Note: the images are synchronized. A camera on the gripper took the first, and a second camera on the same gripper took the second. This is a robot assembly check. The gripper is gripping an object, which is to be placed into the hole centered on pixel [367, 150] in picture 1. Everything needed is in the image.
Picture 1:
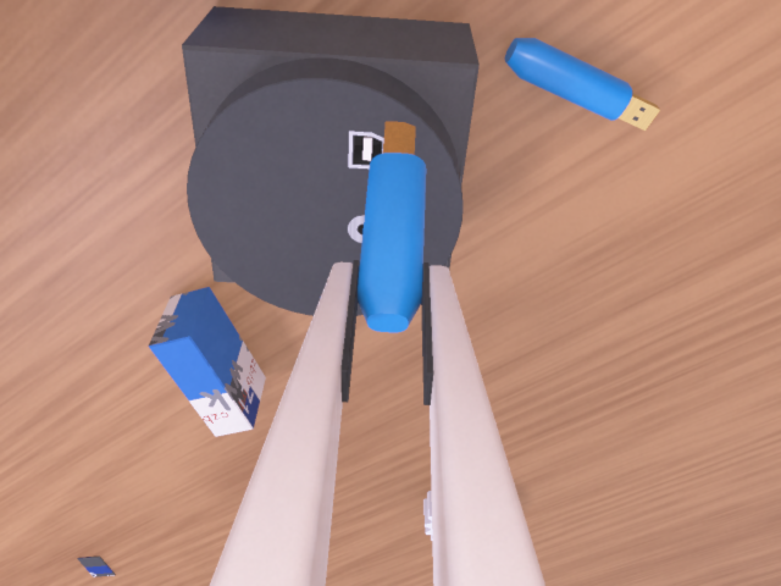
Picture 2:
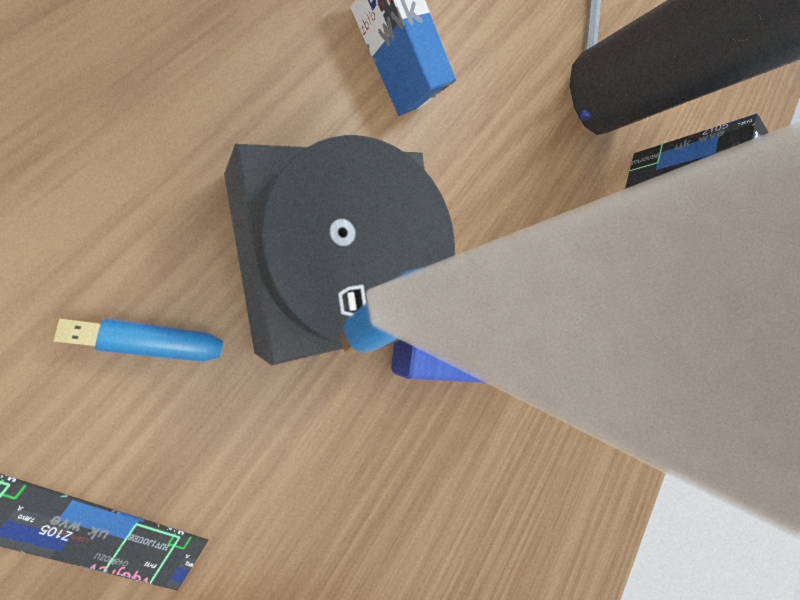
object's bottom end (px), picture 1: [400, 133]
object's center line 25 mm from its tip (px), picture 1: [395, 212]
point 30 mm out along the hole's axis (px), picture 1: [360, 208]
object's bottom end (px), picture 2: [351, 341]
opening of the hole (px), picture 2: [352, 301]
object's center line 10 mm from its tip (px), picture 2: [362, 333]
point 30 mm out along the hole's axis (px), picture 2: [392, 301]
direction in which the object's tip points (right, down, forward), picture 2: [-0.45, 0.32, 0.84]
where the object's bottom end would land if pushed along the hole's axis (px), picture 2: [336, 337]
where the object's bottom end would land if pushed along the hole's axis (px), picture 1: [400, 110]
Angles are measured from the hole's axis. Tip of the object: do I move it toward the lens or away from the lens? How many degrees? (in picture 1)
Away from the lens, 18.4°
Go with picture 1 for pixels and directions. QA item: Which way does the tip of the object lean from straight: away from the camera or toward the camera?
The tip leans 18.4° toward the camera.
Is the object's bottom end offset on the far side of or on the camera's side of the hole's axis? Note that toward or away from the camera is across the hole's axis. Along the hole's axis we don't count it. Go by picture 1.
camera's side
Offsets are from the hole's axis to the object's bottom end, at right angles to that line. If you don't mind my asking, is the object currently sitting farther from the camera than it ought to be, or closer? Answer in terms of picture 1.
closer
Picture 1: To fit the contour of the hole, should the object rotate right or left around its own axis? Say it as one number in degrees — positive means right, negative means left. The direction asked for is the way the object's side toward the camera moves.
+1.8
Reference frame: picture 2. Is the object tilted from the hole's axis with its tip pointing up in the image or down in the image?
down
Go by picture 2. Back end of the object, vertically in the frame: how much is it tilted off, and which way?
17.9°, up
